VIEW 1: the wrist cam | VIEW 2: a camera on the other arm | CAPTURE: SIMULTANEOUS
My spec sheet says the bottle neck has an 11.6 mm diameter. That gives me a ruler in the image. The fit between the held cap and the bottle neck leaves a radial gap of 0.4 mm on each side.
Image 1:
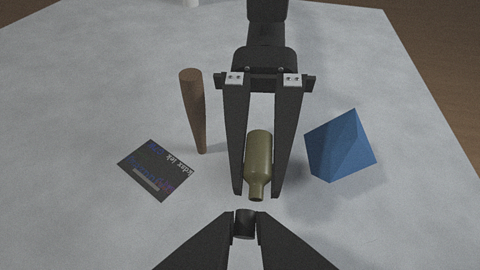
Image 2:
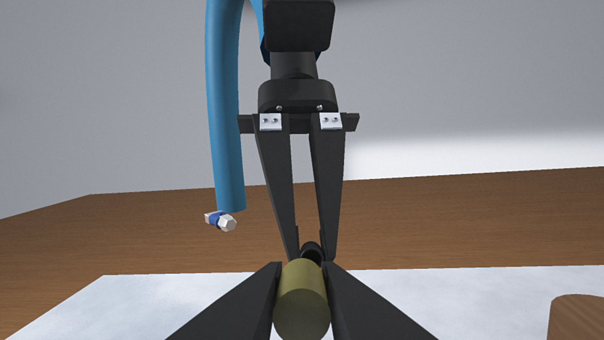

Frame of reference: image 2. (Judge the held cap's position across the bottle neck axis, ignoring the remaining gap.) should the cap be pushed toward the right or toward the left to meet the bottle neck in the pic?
toward the left

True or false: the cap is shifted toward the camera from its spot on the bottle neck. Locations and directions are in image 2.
True

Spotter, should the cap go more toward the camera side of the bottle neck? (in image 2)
No
